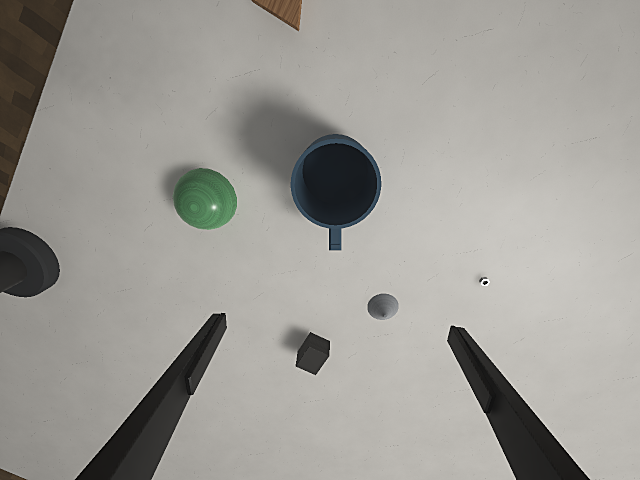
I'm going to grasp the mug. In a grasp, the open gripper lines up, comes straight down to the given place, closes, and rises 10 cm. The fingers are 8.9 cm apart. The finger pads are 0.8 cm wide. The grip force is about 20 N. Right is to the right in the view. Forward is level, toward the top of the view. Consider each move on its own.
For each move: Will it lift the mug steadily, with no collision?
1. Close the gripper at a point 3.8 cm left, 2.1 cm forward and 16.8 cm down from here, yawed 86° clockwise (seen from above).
No.
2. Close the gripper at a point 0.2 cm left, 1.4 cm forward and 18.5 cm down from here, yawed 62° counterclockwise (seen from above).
No.
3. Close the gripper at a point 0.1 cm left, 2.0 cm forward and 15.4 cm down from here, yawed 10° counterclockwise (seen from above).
No.
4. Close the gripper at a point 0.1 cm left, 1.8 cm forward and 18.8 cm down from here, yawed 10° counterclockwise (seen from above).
Yes.
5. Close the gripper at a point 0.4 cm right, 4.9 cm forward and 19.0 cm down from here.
No.
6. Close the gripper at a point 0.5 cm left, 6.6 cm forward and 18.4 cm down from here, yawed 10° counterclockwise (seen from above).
No.
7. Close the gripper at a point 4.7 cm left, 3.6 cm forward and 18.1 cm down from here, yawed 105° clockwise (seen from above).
No.
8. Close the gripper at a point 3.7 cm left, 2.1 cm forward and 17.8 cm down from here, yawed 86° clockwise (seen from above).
No.
